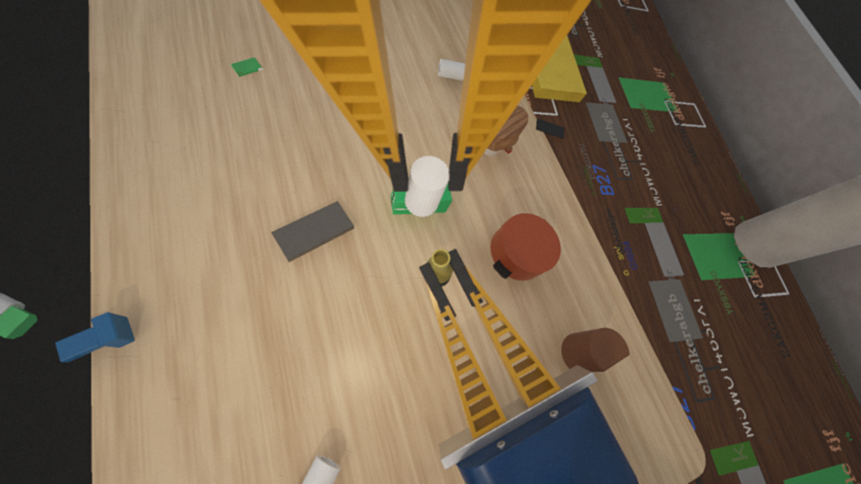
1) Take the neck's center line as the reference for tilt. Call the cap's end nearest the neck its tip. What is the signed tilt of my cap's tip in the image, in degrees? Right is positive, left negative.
-8.8°

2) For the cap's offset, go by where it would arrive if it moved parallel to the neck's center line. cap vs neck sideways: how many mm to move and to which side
11.4 mm, right

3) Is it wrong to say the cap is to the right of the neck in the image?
Yes

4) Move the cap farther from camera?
No

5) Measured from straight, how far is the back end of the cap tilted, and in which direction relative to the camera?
4.2°, away from the camera

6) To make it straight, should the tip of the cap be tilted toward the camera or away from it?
The tip should be tilted 4.2° away from the camera.
